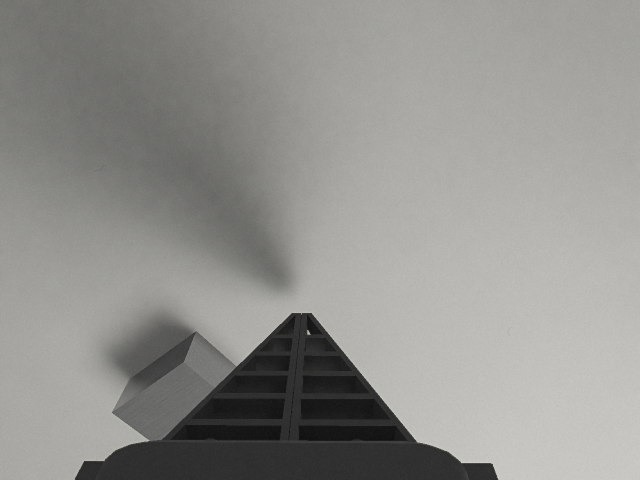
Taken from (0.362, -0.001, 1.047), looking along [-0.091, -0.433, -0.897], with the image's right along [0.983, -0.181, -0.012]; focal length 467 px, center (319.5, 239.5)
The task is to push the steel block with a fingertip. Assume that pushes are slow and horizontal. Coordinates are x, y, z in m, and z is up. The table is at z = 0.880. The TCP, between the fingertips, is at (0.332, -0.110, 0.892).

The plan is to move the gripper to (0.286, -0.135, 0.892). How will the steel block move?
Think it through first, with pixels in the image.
The push goes from (301, 320) to (209, 382).
In the image, it goes mostly left.
The center of mass is at (184, 395). Projected to the push's height, it's at (183, 399).
The push's line passes through the center of mass.
Pushing left, through the center of mass, slides it with almost no turn.
Answer: It slides along with almost no turn.

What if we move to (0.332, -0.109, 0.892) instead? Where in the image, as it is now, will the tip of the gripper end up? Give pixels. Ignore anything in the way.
(302, 318)

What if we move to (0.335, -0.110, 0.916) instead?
(306, 359)
